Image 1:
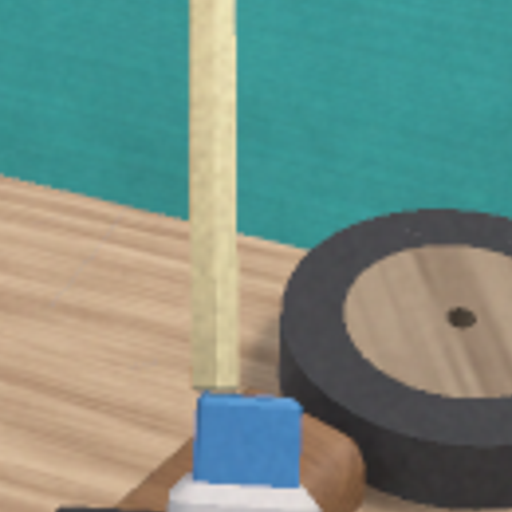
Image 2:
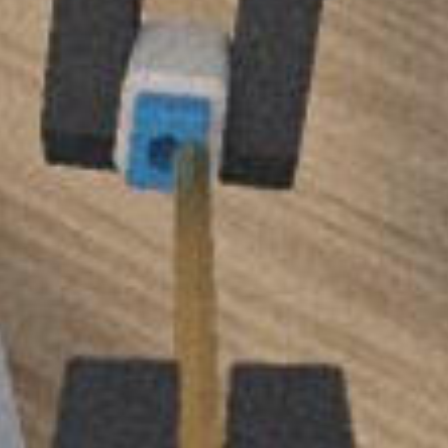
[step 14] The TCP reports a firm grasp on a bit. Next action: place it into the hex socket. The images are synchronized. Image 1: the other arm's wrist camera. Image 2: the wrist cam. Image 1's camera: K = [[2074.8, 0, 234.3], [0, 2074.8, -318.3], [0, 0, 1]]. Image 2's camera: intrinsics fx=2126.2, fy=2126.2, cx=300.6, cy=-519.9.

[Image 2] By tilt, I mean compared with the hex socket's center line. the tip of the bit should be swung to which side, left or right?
right
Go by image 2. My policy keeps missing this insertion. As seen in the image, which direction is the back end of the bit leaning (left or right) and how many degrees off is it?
Right, 4.1 degrees
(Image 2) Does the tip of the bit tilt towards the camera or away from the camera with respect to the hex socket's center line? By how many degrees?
0.5° towards
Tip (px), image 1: x=214, y=391
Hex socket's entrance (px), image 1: x=248, y=397
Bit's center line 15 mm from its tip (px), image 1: x=213, y=168
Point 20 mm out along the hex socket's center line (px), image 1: x=265, y=103
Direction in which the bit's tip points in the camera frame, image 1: [0.01, 0.95, -0.30]
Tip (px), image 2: x=191, y=154
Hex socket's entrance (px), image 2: x=165, y=153
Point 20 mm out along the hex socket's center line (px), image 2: x=148, y=241
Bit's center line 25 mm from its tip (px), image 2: x=193, y=274
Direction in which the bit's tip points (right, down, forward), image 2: [-0.06, -0.08, 1.00]
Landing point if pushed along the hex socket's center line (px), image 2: x=191, y=153
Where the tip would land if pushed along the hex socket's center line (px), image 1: x=214, y=395
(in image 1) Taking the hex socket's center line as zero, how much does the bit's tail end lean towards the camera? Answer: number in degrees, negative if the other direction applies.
-0.6
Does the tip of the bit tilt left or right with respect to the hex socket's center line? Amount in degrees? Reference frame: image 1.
4.0° right
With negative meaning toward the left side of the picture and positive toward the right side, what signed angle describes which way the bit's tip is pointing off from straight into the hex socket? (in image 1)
+4.0°
